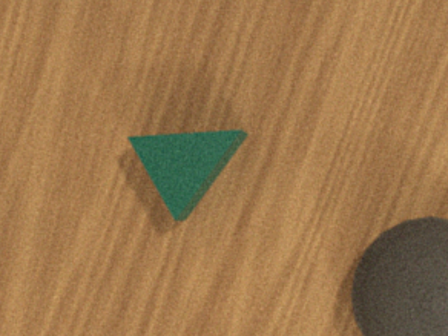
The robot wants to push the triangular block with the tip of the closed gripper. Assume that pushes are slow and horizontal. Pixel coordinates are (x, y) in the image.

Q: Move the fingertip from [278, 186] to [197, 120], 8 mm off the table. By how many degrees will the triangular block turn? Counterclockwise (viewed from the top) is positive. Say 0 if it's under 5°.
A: 56
